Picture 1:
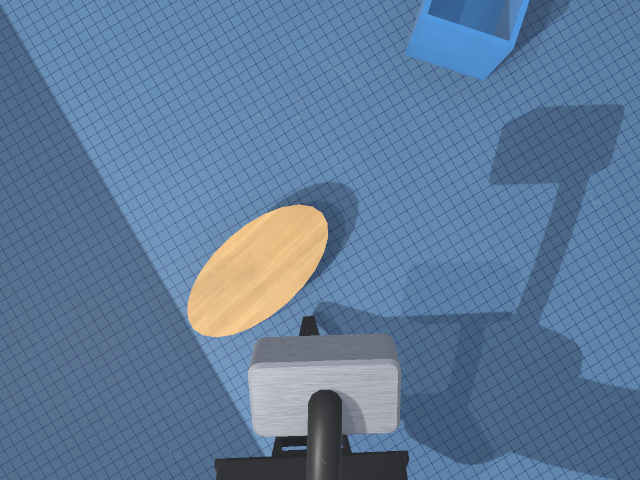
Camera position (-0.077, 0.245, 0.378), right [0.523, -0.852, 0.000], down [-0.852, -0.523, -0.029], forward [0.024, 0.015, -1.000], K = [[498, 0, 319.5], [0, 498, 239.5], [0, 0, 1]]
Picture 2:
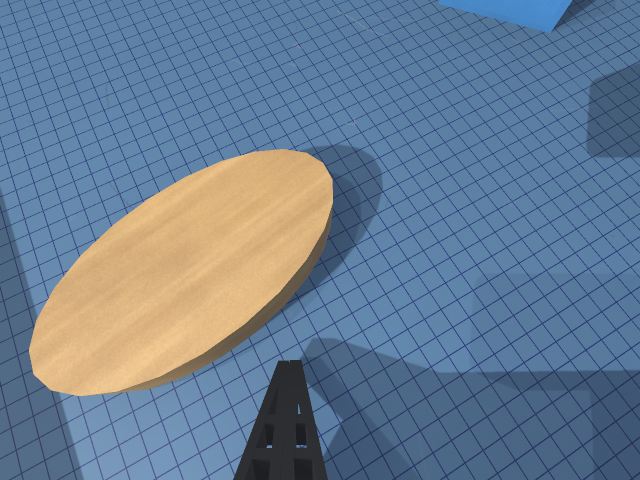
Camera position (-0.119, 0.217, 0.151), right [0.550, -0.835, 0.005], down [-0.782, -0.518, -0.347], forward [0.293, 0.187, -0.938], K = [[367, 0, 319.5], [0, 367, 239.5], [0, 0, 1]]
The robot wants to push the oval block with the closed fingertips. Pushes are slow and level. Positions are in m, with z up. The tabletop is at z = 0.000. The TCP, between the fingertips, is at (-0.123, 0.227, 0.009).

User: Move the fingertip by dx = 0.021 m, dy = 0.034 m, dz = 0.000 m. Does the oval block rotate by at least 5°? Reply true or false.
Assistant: true
